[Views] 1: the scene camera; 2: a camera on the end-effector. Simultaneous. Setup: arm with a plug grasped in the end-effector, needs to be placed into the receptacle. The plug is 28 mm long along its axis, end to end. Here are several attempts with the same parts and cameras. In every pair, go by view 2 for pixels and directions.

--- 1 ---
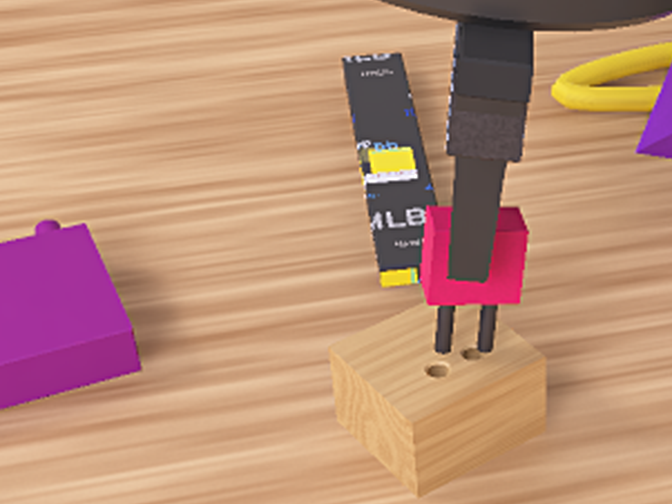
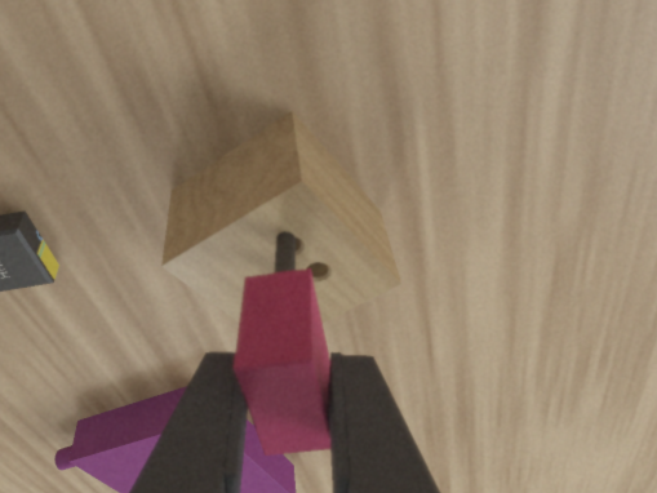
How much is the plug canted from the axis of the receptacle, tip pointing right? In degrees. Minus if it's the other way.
+5
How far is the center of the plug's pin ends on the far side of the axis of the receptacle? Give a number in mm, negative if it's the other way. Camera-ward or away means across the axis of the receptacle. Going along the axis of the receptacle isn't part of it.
-1.7
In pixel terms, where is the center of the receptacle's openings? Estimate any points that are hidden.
[303, 259]
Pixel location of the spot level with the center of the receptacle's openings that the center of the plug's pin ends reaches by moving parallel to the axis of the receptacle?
[290, 254]
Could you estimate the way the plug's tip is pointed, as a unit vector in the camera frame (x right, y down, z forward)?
[0.02, -0.54, 0.84]

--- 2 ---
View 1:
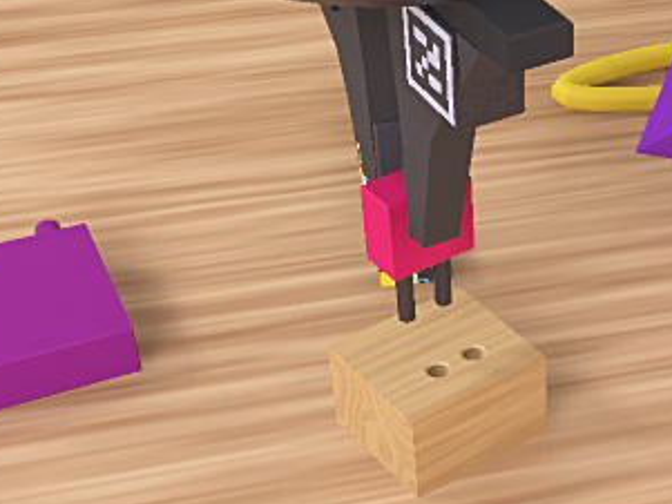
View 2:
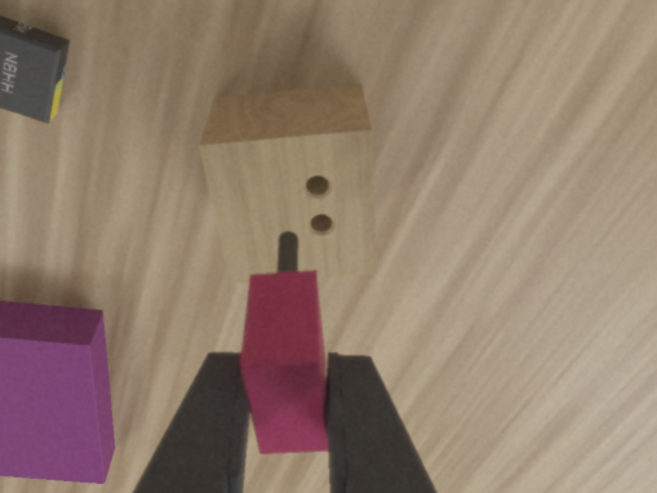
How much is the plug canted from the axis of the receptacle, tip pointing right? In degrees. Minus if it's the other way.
0
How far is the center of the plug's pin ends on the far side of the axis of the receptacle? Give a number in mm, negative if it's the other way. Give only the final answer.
+3.0
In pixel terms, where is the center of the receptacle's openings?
[319, 206]
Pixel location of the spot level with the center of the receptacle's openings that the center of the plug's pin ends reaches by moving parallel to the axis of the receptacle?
[291, 220]
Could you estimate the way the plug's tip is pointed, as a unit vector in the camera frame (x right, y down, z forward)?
[0.02, -0.54, 0.84]

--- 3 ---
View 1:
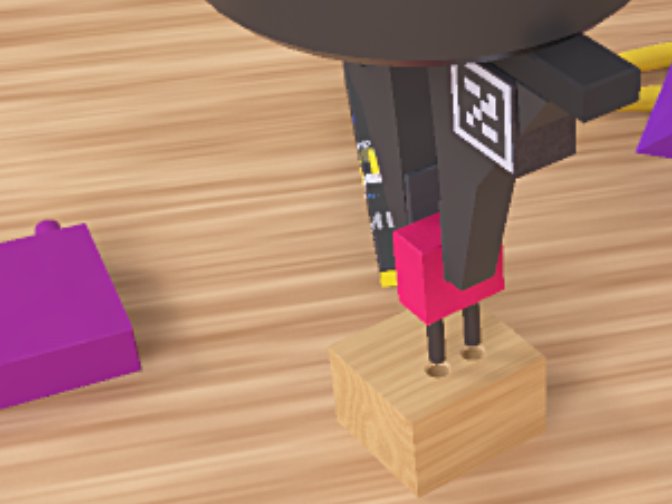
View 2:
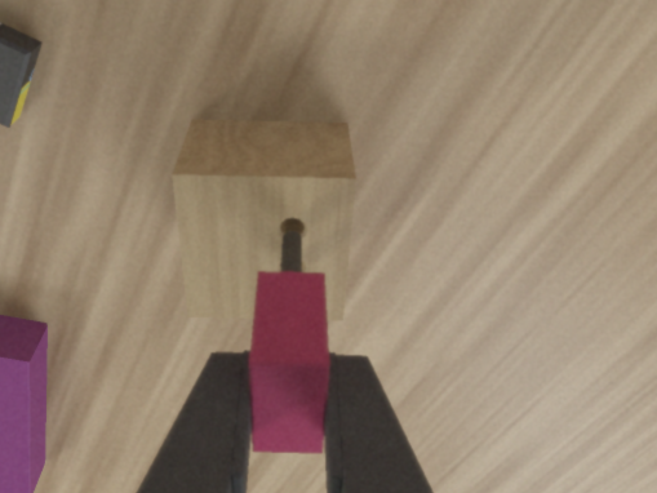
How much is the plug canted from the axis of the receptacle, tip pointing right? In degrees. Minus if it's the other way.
0
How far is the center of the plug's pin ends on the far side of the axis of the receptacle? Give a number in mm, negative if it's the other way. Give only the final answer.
0.0
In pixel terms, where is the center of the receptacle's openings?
[291, 248]
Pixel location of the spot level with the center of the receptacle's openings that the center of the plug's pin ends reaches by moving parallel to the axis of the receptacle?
[291, 248]
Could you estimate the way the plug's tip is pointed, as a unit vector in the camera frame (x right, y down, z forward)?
[0.02, -0.54, 0.84]

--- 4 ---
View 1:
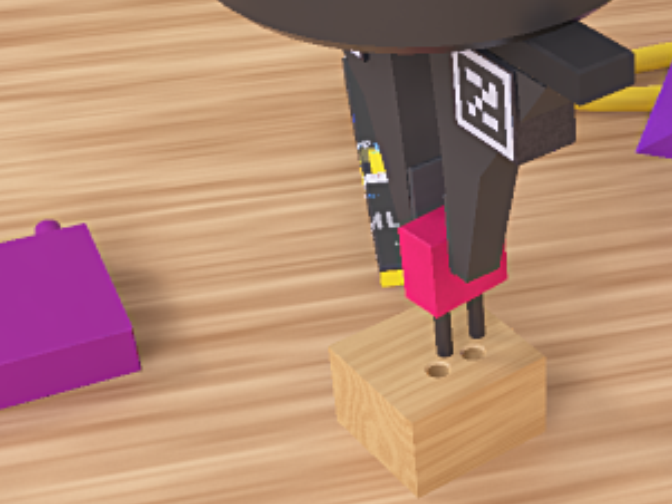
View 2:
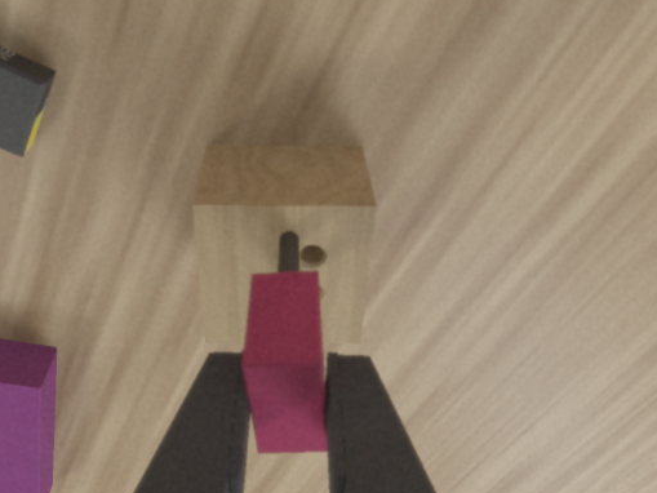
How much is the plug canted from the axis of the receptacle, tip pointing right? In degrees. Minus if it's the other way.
+2
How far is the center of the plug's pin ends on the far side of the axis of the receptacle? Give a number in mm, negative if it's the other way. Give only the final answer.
-3.9
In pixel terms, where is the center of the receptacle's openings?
[311, 275]
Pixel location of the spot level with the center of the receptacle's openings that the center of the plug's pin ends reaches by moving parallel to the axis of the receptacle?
[291, 257]
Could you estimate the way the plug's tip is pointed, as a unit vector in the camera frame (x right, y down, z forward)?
[0.02, -0.54, 0.84]
